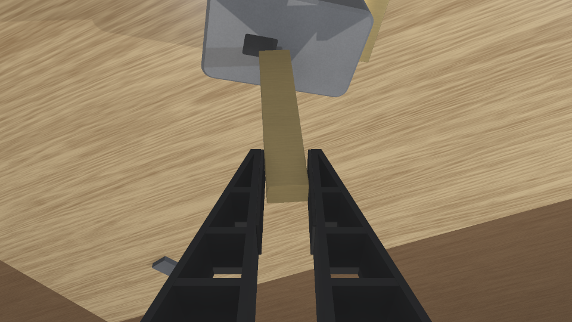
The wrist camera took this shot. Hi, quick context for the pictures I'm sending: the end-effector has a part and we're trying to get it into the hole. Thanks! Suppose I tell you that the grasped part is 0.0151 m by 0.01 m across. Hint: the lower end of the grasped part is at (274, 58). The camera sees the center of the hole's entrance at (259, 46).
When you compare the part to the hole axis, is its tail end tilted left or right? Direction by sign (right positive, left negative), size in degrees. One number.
0

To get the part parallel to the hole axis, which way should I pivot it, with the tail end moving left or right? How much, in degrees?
0°

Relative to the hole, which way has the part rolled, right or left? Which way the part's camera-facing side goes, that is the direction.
Left

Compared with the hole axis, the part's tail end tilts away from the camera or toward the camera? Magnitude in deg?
Away, 5°

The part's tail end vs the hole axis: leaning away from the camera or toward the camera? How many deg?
Away, 5°

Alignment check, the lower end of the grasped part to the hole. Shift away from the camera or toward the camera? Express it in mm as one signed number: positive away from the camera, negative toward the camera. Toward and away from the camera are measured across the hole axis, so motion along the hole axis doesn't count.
-5.7
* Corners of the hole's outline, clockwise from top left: (245, 33), (278, 39), (273, 59), (241, 54)
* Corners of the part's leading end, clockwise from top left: (258, 50), (289, 49), (289, 66), (259, 67)
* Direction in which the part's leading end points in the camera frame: [-0.08, -0.75, 0.65]
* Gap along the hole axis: 2.2 mm
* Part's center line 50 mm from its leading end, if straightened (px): (280, 121)
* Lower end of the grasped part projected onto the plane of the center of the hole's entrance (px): (274, 56)
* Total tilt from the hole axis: 5°
